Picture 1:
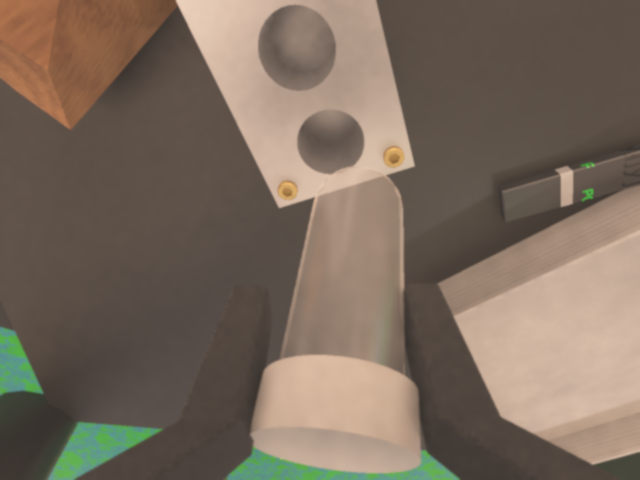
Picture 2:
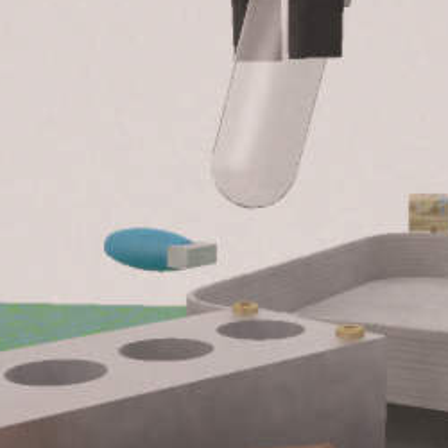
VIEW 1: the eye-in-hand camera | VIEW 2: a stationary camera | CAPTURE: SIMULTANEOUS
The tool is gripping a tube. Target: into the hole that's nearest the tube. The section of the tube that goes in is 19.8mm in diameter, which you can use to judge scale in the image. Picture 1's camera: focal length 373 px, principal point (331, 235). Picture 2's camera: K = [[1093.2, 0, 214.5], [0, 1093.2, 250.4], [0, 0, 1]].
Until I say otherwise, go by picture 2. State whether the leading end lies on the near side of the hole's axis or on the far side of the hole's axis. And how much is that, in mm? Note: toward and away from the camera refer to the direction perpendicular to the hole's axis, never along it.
6 mm to the far side
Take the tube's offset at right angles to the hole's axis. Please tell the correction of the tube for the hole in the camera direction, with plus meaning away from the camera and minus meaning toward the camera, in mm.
-6 mm
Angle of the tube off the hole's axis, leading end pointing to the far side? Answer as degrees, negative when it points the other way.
2
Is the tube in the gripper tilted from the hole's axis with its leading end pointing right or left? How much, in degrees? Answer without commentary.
15 degrees left
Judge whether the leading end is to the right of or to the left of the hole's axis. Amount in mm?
4 mm left
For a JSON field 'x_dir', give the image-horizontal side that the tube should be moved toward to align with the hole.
right
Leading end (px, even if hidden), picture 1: (360, 182)
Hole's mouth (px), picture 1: (330, 143)
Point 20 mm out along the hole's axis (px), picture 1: (331, 173)
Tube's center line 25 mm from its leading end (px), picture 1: (351, 266)
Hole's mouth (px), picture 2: (260, 329)
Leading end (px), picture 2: (243, 206)
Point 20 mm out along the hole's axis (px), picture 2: (259, 241)
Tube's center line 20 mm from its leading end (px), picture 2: (265, 120)
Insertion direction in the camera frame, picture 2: [0.02, 0.99, 0.15]
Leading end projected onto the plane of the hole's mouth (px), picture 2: (244, 324)
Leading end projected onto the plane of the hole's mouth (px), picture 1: (353, 140)
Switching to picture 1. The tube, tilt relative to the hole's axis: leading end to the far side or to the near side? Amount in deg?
12 degrees to the near side
